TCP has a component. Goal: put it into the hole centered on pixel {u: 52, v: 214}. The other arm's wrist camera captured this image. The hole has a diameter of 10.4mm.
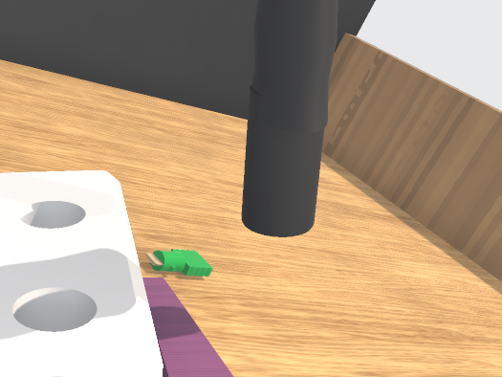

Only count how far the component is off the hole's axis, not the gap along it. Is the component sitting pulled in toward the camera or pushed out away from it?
Pulled in toward the camera, 8 mm.

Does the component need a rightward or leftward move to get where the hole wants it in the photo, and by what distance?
Leftward, 33 mm

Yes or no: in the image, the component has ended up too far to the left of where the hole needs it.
No

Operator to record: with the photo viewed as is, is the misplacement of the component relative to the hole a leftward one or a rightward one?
Rightward
